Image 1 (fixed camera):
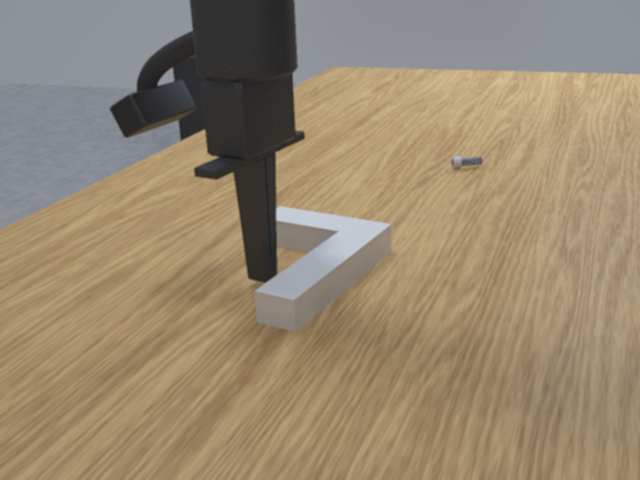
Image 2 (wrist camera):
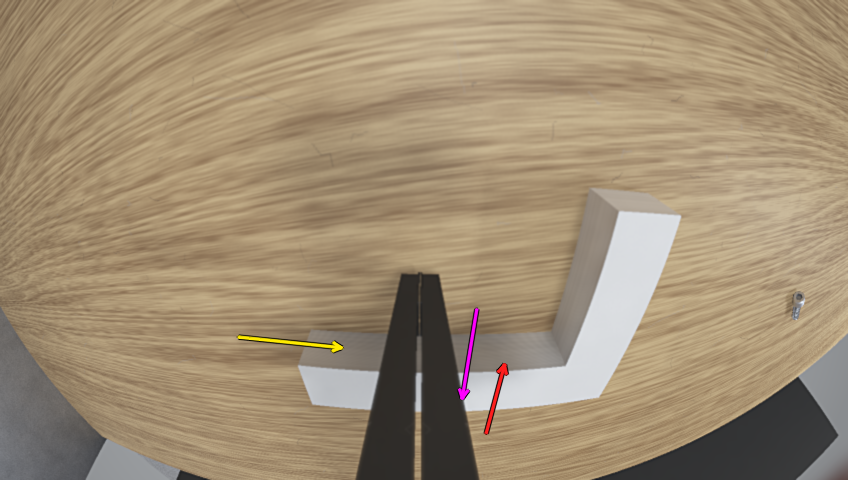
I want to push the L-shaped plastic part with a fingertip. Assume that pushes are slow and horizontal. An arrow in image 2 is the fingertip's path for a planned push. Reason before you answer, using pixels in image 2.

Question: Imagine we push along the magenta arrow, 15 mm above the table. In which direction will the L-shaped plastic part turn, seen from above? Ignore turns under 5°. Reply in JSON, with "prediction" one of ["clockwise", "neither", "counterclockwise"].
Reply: Center of mass: (511, 347)
Path: (476, 309) to (462, 398)
Looking along the push, its line passes 18 mm right of the center of mass.
Pushing on the right turns it counterclockwise.
Answer: {"prediction": "counterclockwise"}
